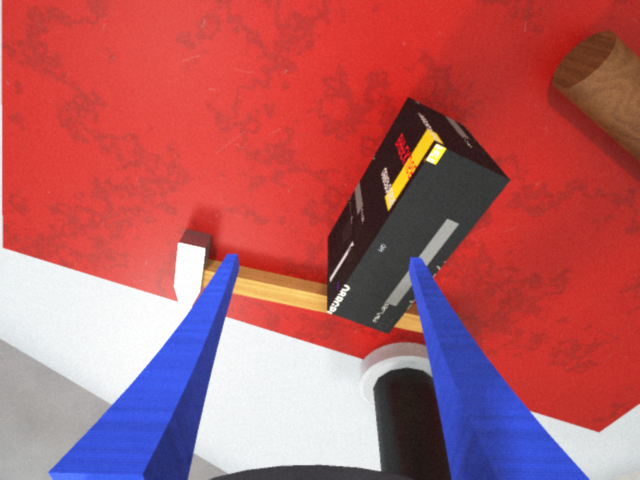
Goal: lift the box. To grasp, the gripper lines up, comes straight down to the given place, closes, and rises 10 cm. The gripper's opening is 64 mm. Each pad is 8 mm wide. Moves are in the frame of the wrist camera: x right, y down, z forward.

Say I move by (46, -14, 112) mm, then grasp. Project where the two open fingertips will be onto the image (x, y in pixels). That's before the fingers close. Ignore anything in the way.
(344, 229) and (444, 231)

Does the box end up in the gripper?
Yes.

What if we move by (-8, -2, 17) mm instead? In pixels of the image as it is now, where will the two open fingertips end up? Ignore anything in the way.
(227, 253) and (382, 256)

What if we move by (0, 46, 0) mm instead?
(238, 382) and (409, 386)

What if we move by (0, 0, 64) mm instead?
(262, 254) and (383, 256)

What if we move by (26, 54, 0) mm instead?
(308, 405) and (479, 409)
